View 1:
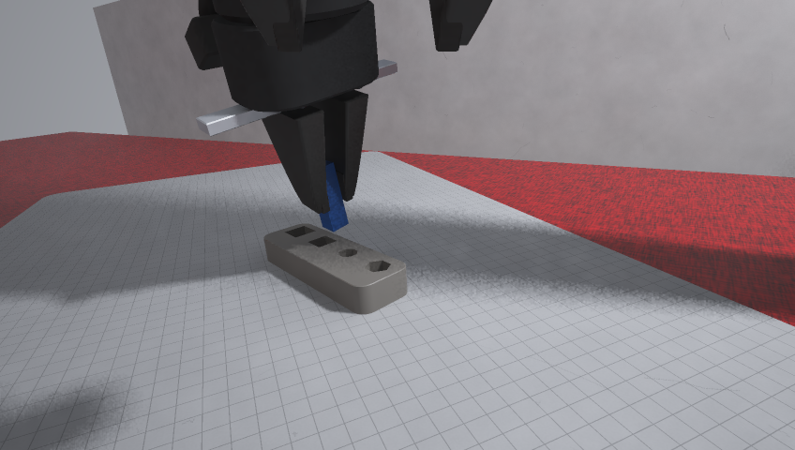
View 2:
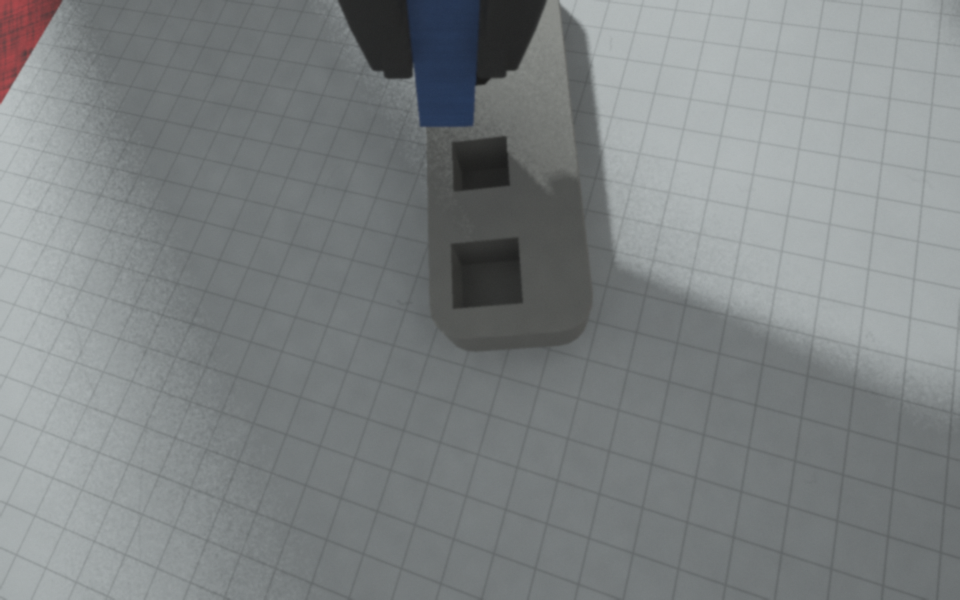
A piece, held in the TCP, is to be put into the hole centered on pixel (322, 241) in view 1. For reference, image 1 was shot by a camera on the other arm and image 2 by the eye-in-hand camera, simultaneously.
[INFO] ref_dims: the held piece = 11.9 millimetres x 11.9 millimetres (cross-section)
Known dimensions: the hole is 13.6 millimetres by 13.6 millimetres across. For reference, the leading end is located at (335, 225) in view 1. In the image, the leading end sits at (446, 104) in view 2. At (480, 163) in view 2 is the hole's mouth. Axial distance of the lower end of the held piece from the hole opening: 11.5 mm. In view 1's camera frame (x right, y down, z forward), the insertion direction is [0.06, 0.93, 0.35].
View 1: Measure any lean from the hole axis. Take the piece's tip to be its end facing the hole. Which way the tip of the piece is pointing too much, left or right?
It points too much to the right.

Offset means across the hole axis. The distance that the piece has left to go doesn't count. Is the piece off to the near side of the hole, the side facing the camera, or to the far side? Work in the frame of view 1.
near

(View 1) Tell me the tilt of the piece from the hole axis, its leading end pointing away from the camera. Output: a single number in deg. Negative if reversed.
8

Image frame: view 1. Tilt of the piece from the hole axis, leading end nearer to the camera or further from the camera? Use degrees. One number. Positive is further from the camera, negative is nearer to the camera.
8

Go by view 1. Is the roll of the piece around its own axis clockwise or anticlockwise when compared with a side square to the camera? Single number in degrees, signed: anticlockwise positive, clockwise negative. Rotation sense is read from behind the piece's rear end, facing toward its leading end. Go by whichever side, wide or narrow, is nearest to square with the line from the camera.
29

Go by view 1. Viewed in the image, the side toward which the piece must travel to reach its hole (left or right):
Left

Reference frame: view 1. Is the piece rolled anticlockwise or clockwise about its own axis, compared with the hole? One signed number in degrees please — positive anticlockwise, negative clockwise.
0
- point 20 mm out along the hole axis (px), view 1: (318, 212)
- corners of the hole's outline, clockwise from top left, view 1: (307, 241), (325, 235), (337, 240), (319, 247)
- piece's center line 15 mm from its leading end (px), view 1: (330, 204)
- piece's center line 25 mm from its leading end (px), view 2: (443, 11)
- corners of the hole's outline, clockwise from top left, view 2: (451, 142), (506, 135), (510, 185), (453, 191)
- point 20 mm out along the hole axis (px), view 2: (466, 112)
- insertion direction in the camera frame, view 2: [0.14, 0.28, 0.95]
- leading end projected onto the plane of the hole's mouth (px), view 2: (455, 134)
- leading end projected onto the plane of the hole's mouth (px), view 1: (337, 242)

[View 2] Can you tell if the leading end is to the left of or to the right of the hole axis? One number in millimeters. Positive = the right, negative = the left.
-3.8
